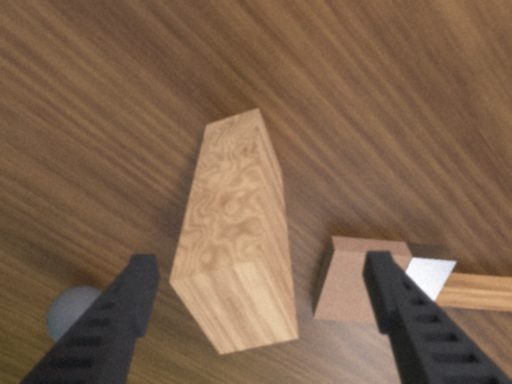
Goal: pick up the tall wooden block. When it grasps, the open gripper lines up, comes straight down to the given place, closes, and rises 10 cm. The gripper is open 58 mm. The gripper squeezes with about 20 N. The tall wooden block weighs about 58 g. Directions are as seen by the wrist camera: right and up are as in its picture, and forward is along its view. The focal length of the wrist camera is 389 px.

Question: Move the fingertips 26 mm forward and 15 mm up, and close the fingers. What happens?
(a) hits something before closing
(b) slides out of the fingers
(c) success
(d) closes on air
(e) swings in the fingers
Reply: c
